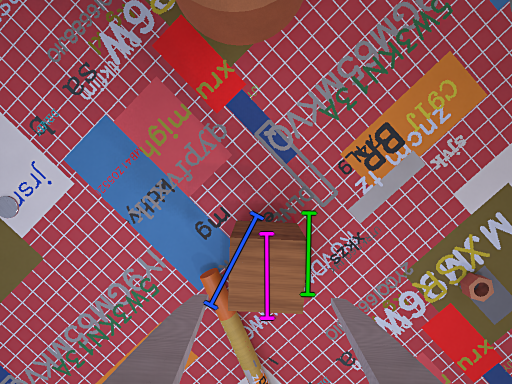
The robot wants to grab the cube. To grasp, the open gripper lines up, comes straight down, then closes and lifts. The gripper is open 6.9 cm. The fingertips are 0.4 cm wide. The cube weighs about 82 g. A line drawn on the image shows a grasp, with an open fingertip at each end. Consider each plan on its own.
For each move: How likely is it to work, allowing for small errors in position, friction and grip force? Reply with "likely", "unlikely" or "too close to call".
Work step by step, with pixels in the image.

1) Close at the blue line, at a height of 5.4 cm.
Open fingertips: [210, 305] and [256, 215]
Way in: clear.
Between the pads: nothing. They close 0.2 cm short of it.
Answer: unlikely

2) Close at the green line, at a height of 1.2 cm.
Open fingertips: [309, 213] and [307, 294]
Way in: clear.
Between the pads: nothing. They close 0.6 cm to the side of it.
Answer: unlikely
